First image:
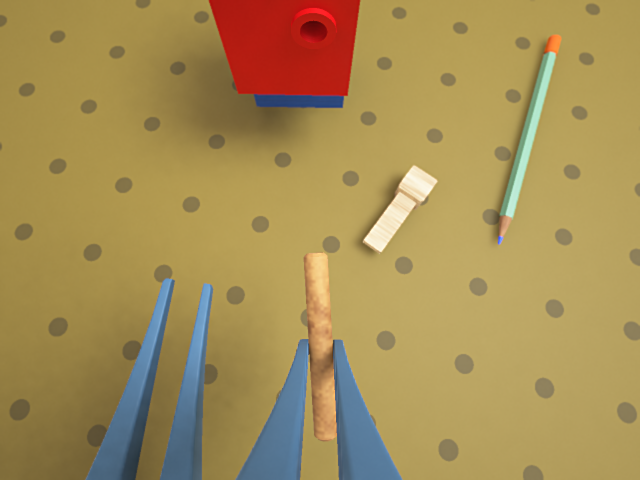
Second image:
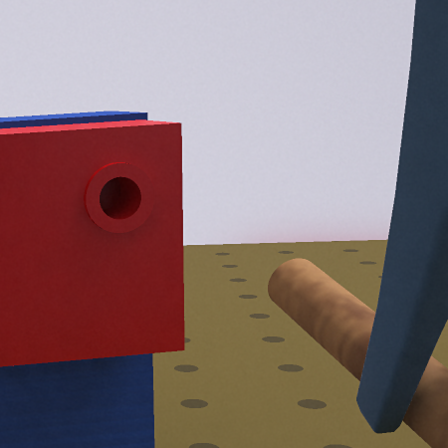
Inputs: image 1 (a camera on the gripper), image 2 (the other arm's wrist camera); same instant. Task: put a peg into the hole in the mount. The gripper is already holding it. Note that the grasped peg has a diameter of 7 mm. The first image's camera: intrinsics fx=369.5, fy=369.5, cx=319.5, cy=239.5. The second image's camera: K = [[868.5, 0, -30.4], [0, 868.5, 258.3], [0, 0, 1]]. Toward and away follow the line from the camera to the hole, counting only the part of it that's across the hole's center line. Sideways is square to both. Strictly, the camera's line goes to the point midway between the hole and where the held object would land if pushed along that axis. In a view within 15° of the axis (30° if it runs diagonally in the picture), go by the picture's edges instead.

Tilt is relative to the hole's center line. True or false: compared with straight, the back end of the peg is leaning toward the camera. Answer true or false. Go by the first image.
false
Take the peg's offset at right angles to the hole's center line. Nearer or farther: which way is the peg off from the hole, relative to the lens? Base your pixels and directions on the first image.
Farther
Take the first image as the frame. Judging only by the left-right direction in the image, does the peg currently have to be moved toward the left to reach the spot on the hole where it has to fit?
Yes
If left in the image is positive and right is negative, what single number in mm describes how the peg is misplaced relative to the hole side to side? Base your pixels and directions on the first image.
-2 mm
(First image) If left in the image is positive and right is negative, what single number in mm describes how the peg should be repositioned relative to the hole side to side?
+2 mm
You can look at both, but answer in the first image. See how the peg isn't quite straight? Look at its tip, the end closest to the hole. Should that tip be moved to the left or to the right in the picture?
Right
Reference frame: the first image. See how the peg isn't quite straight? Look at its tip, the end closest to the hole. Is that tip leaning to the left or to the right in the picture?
Left
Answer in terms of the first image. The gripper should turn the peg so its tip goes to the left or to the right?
So the tip goes to the right.
